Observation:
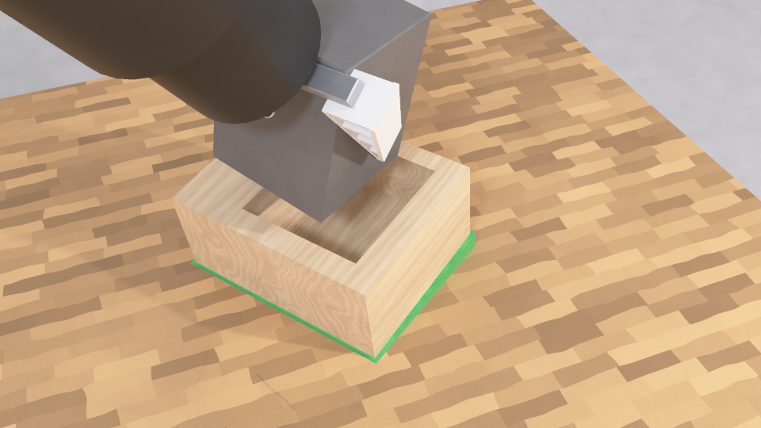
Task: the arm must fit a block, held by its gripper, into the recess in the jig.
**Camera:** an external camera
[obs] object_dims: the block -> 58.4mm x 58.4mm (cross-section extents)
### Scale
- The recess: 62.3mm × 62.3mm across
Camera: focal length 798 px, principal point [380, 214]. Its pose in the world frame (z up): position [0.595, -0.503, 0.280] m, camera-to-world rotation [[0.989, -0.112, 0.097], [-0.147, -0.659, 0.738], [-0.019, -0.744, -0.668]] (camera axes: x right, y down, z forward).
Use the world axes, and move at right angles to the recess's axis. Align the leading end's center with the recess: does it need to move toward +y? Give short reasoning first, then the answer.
Move to the right ≈ 11.1 mm, along [1.00, 0.02, 0.08]
Move further from the camera ≈ -10.9 mm, along [-0.03, 1.00, 0.08]
y: 11.1 × 0.02 + -10.9 × 1.0 = -10.7 mm
So: no
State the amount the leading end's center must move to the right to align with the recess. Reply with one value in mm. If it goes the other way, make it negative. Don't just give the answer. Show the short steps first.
Leading end at [307, 157], recess at [339, 189]
Gap along the axis ≈ 12.7 mm
Pushed straight in, it lands at [312, 177]
Its miss has a component of 24.6 px to the left
Scale that way ≈ 2.22 px/mm
Offset = 24.6 / 2.22 = 11.1 mm
So: +11.1
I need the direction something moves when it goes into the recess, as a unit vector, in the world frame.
[0.08, 0.08, -0.99]
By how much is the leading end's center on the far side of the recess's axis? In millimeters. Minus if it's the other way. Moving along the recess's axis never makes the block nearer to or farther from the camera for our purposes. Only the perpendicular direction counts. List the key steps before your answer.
Leading end at [307, 157], recess at [339, 189]
Gap along the axis ≈ 12.7 mm
Pushed straight in, it lands at [312, 177]
Its miss has a component of 16.9 px further from the camera
Scale that way ≈ 1.55 px/mm
Offset = 16.9 / 1.55 = 10.9 mm
So: +10.9
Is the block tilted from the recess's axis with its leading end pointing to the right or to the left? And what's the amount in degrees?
14° left
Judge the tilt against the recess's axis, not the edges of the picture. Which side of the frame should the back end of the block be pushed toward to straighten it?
Left
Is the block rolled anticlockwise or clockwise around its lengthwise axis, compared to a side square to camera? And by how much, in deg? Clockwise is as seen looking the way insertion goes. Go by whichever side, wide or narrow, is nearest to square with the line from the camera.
33° clockwise
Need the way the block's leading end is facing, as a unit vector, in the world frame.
[-0.17, 0.08, -0.98]
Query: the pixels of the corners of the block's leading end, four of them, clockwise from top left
[215, 157], [297, 101], [395, 157], [320, 222]
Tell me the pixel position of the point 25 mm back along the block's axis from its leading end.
[313, 112]
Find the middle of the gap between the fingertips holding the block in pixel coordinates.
[322, 116]
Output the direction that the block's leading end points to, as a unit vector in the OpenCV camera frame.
[-0.16, 0.70, 0.70]
